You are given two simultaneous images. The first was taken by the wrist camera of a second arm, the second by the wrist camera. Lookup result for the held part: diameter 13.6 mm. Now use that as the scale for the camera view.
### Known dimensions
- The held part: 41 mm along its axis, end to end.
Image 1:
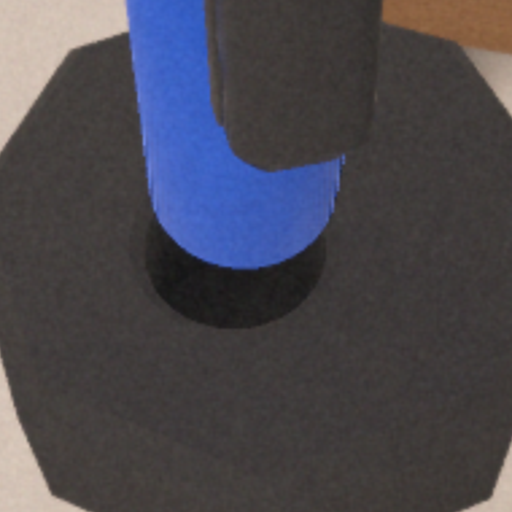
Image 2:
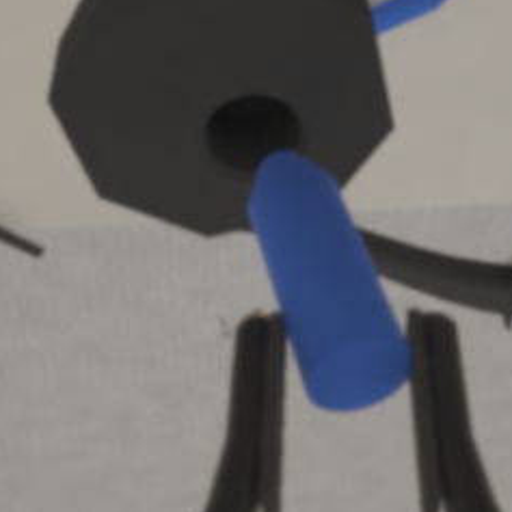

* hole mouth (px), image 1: [234, 238]
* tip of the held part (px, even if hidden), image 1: [241, 225]
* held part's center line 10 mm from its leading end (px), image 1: [243, 167]
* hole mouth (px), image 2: [253, 138]
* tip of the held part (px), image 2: [281, 168]
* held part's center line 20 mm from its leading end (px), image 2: [315, 258]
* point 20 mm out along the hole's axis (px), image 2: [261, 226]
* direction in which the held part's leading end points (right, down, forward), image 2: [-0.23, -0.64, 0.73]
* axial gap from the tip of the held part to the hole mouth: 7.8 mm
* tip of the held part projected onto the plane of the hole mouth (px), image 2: [277, 136]
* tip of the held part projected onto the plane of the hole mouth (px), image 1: [244, 276]
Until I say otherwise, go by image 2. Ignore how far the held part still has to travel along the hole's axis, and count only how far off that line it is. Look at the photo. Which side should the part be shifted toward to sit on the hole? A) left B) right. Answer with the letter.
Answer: A
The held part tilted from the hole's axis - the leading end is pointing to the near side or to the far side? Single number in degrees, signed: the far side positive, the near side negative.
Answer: +1
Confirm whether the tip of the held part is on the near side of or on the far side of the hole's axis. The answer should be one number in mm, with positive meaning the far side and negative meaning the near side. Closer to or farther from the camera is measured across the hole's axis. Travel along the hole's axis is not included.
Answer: -0.1
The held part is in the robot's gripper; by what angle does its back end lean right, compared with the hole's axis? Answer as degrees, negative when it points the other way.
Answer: +9
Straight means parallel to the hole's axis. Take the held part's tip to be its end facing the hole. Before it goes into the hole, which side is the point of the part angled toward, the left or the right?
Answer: It's angled toward the left.
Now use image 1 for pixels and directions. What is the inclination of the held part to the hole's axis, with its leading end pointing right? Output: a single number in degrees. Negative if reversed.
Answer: -2
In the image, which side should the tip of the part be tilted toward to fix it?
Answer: Right
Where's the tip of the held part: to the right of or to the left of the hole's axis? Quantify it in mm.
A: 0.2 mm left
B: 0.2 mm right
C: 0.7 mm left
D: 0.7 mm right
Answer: D
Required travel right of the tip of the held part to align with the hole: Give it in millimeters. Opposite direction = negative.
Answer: -0.7
